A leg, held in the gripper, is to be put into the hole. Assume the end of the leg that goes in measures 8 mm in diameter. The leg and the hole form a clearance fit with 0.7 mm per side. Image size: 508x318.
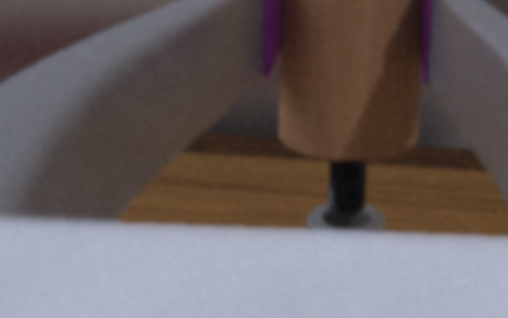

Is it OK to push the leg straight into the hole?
Yes. It's lined up and straight, so guide it straight in.
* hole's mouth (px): (346, 217)
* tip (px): (346, 206)
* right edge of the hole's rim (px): (368, 217)
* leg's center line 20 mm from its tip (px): (349, 117)
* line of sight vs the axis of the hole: 63°
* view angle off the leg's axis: 64°
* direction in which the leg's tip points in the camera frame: [-0.05, 0.96, 0.27]
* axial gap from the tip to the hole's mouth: 2.4 mm
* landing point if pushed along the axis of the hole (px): (346, 217)
